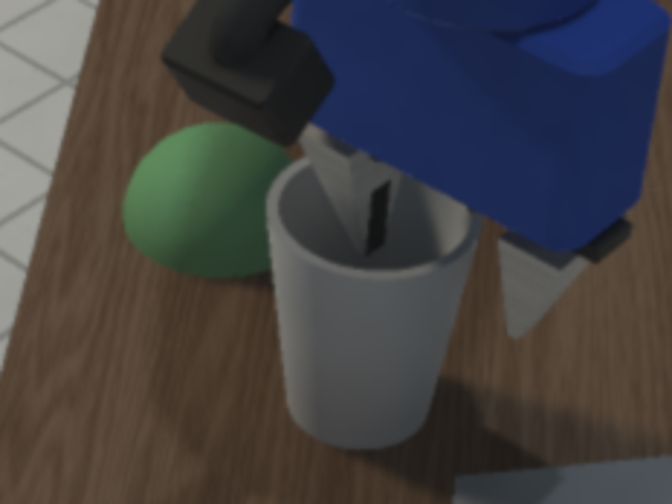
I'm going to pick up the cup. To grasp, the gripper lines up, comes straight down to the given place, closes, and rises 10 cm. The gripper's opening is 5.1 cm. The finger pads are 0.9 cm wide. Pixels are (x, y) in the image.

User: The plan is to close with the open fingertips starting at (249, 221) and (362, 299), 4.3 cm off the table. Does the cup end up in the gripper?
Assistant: Yes.
